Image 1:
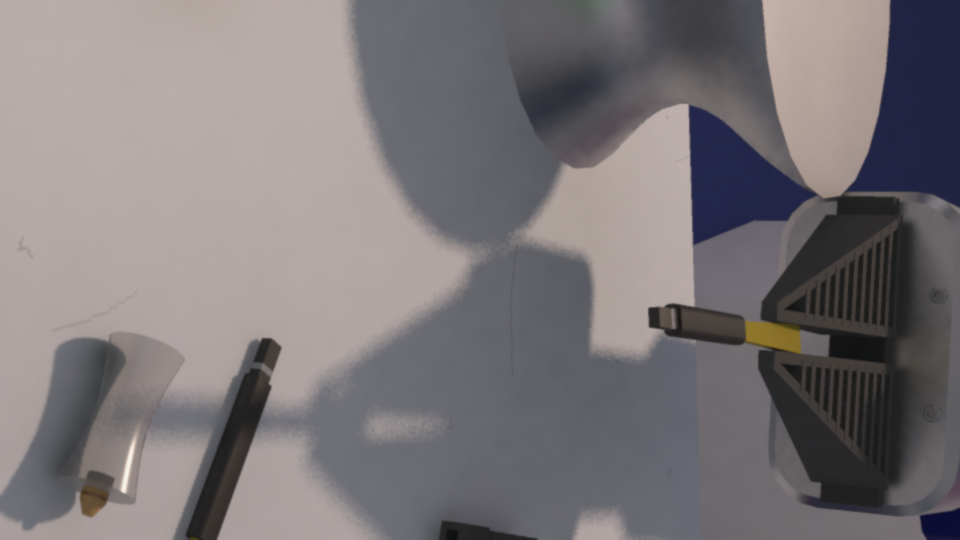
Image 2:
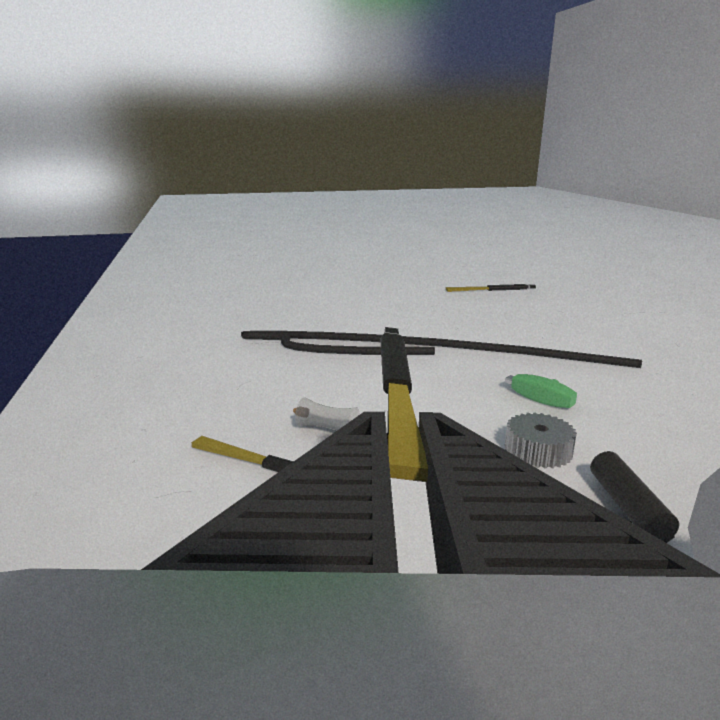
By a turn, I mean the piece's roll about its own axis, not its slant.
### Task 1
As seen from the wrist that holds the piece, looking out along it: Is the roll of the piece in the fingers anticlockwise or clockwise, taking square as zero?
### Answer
Clockwise
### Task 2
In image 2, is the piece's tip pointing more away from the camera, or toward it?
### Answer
Away
